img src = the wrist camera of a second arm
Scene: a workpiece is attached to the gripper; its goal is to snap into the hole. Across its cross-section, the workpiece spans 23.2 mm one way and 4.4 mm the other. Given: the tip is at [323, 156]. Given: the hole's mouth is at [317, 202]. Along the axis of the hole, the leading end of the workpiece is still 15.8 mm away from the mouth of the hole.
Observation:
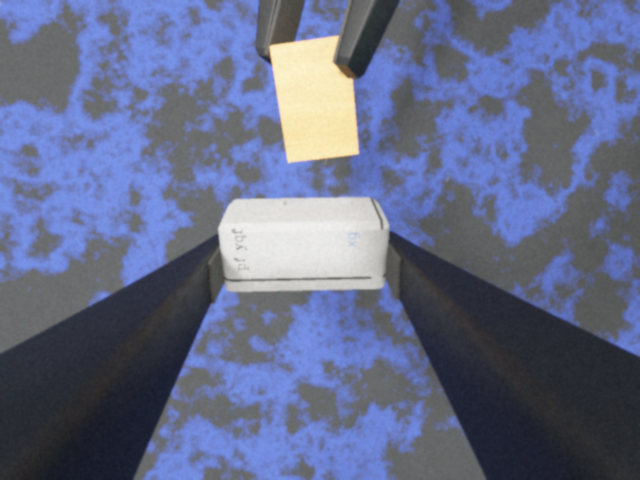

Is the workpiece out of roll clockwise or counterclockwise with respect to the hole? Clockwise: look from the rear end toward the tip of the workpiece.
Clockwise
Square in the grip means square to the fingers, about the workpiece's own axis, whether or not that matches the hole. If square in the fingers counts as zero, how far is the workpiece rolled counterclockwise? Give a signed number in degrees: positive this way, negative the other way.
28
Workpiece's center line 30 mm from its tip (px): [311, 59]
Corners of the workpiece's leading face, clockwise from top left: [289, 159], [357, 150], [358, 154], [288, 162]
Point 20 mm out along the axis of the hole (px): [317, 144]
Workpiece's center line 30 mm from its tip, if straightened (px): [323, 58]
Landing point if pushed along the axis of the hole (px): [323, 201]
